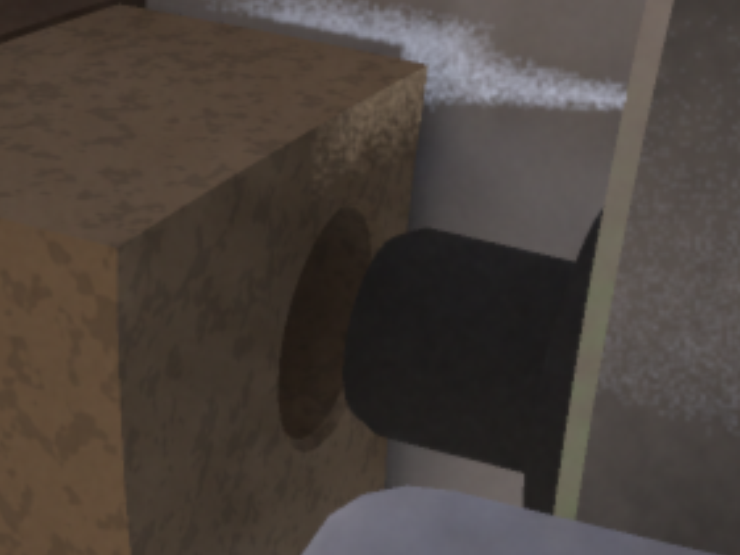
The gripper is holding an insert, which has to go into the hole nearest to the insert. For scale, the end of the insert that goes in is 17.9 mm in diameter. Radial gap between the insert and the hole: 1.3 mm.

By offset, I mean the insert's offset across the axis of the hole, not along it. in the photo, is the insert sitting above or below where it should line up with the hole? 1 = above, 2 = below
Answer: 1

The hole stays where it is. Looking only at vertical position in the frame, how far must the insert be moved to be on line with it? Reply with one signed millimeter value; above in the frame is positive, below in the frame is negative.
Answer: -1 mm

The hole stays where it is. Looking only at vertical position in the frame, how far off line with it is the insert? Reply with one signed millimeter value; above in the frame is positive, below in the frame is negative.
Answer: +1 mm

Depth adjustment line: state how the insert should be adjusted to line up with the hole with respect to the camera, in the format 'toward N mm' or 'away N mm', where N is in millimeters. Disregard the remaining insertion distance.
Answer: away 1 mm
